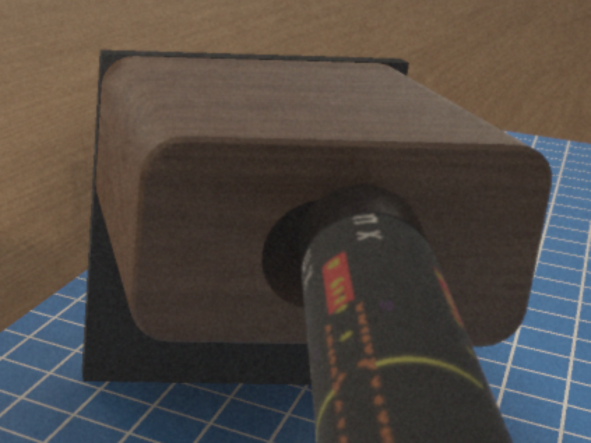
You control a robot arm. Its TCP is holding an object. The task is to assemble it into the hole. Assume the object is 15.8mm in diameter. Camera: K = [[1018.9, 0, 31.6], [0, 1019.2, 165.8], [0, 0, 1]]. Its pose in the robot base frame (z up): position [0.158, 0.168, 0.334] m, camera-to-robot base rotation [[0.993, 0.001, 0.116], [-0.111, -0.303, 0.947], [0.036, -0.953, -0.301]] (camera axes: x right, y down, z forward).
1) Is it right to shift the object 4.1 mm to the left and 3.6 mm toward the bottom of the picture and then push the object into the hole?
No. Tilt the object's back end 14° to the right, pivoting on its leading end. Then make that move, and slide it straight in.

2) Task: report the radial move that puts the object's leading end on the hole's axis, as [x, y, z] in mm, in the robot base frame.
[-3.9, 0.3, -3.7]

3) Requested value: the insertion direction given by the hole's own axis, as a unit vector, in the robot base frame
[0.08, 1.00, 0.00]

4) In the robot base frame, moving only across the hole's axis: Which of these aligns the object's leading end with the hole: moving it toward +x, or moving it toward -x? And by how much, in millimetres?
3.9 mm -x

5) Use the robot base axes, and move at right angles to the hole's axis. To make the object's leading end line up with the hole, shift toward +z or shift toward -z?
-z
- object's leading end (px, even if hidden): (359, 238)
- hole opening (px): (320, 255)
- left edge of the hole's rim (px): (261, 256)
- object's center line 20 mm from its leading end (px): (375, 300)
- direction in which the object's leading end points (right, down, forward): [0.21, -0.29, 0.93]
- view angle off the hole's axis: 28°
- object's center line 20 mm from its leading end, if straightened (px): (418, 302)
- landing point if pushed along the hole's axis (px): (352, 230)
